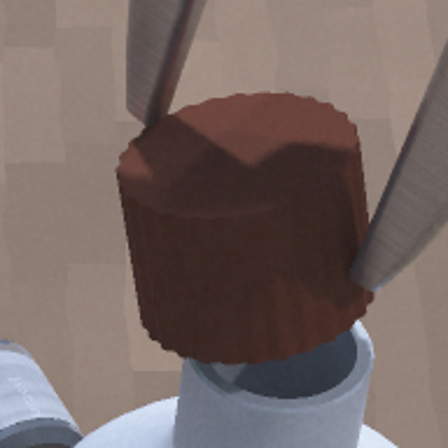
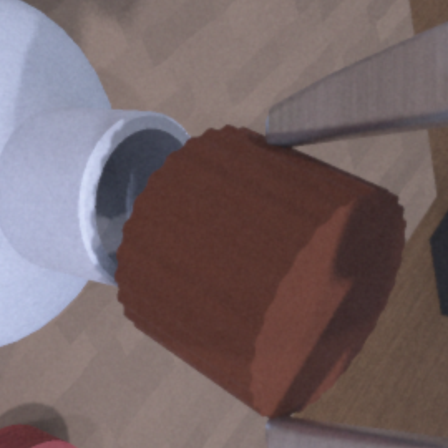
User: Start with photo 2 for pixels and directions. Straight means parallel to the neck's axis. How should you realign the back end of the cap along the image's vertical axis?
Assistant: Tilt it up

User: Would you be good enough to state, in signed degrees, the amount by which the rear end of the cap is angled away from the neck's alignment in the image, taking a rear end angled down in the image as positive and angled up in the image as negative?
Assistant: +16°

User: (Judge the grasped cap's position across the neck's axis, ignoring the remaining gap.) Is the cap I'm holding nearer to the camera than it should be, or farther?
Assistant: It's farther than it should be.

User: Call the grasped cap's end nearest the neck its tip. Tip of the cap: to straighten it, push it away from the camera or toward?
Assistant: Away

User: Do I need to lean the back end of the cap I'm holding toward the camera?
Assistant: Yes.

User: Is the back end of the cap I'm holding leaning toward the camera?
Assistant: No.

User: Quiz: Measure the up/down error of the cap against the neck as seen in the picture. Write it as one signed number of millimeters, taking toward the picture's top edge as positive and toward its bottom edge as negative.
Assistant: -3.2 mm

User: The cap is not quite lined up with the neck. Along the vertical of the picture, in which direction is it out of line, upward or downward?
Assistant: Downward

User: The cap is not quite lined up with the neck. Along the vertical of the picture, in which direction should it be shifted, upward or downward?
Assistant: Upward
